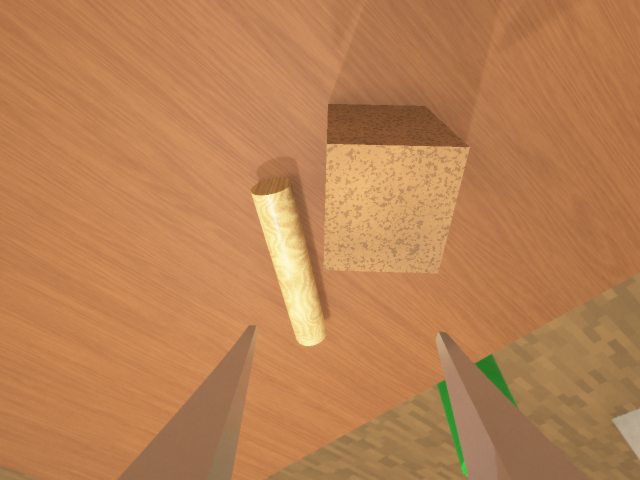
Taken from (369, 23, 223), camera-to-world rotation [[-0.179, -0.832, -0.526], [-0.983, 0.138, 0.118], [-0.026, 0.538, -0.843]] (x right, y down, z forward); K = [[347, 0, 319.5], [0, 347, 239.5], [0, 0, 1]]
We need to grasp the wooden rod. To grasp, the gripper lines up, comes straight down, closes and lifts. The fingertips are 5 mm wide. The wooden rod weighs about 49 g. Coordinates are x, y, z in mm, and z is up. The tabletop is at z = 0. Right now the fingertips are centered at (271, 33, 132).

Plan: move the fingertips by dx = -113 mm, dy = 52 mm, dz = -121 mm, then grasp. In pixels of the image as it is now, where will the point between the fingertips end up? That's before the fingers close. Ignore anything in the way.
(298, 322)

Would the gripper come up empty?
No

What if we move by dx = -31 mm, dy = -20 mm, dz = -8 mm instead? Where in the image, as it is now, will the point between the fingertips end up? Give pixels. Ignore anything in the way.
(401, 363)

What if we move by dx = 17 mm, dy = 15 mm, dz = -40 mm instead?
(306, 241)

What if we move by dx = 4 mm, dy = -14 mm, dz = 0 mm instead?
(382, 320)

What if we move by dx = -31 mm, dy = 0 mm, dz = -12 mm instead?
(355, 360)
